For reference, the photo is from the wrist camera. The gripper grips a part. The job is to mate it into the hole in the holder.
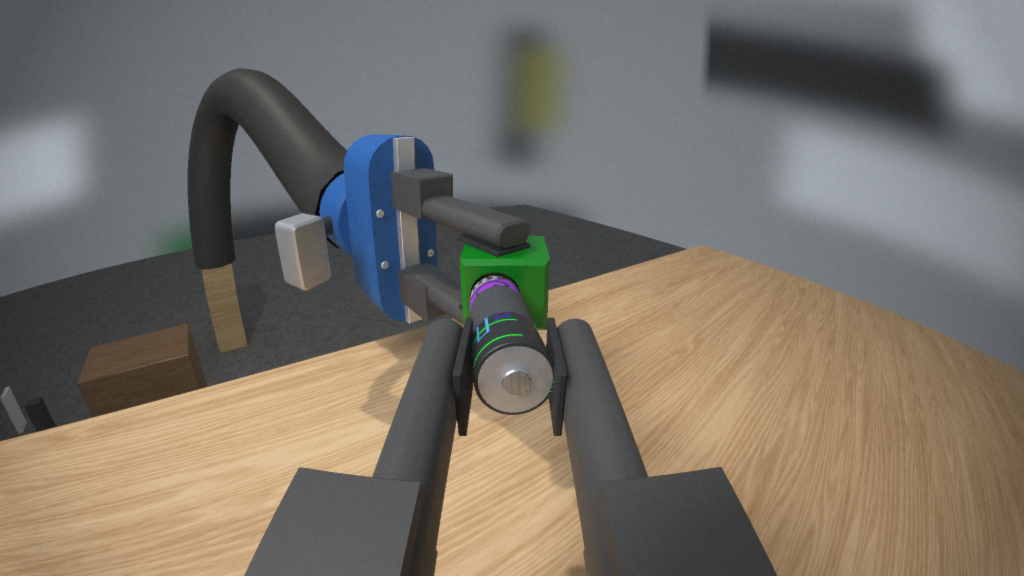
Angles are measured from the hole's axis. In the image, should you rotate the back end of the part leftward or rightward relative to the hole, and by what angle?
Leftward, 5°
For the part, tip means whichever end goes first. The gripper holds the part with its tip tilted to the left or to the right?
The tip is tilted to the left.
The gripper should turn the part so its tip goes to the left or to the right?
So the tip goes to the right.
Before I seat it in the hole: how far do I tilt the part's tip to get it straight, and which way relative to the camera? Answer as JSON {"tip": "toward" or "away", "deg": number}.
{"tip": "toward", "deg": 9}
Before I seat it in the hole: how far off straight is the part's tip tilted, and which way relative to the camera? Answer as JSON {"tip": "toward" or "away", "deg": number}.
{"tip": "away", "deg": 9}
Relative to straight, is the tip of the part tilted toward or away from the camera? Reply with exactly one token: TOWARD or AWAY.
AWAY
